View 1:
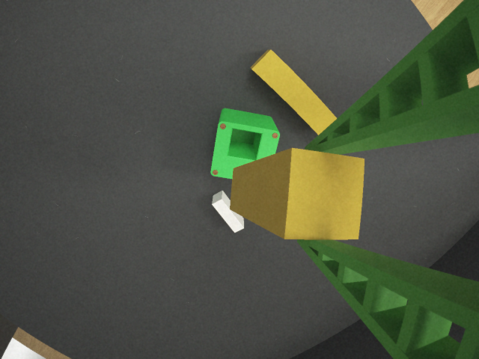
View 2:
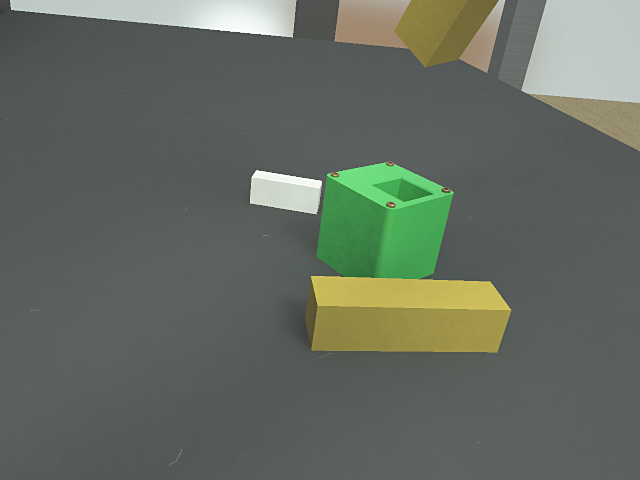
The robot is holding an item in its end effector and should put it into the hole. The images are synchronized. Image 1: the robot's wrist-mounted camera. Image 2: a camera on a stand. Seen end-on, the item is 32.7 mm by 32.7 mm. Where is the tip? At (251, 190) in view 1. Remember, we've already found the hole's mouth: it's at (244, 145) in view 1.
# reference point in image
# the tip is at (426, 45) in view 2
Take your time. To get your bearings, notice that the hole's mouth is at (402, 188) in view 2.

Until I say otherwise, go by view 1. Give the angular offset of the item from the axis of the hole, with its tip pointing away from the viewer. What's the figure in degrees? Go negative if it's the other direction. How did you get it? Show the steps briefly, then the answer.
Tip at (251, 190)
50 mm back along its center line: (270, 192)
If it were straight, that would be at (255, 228)
The difference has a component of 29.2 px toward the viewer
At about 1.3 px/mm, that's 29.2 / 1.3 = 22.5 mm
Its rear end leans asin(22.5 / 50) = 27° that way, so its tip points away from the viewer
So: 27

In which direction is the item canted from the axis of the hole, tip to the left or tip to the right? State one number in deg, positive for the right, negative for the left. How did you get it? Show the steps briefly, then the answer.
Tip at (251, 190)
50 mm back along its center line: (270, 192)
If it were straight, that would be at (255, 228)
The difference has a component of 18.3 px to the right
At about 1.58 px/mm, that's 18.3 / 1.58 = 11.6 mm
Its rear end leans asin(11.6 / 50) = 13° that way, so its tip points to the left
So: -13
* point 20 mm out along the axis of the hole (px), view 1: (245, 151)
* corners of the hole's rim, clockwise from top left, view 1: (232, 128), (261, 134), (255, 160), (227, 156)
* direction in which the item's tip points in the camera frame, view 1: [-0.18, 0.03, 0.98]
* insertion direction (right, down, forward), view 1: [0.00, -0.45, 0.89]
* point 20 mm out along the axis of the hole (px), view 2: (407, 162)
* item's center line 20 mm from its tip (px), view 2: (442, 19)
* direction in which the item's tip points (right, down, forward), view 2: [-0.34, 0.53, 0.78]
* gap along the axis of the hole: 99.4 mm
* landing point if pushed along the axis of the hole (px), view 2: (398, 188)
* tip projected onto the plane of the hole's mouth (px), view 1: (247, 146)

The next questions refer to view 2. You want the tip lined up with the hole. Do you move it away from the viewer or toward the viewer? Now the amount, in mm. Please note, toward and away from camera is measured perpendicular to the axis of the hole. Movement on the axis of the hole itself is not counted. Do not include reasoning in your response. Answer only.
1.5 mm away

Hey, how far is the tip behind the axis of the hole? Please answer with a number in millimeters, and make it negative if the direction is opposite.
-1.5
